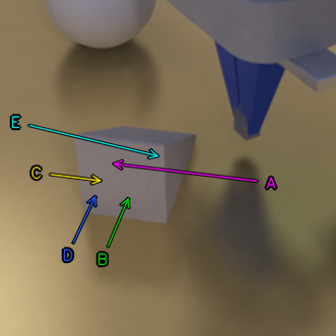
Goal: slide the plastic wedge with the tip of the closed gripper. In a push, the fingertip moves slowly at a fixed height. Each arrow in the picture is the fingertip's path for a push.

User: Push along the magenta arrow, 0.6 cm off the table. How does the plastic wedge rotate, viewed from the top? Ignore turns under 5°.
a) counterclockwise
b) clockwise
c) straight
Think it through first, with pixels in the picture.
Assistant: The push goes from (257, 181) to (114, 163).
In the picture, it goes mostly left.
The center of mass is at (136, 161). Projected to the push's height, it's at (137, 176).
The push's line passes above the center of mass.
Pushing left, above the center of mass, turns it counterclockwise.
Answer: a
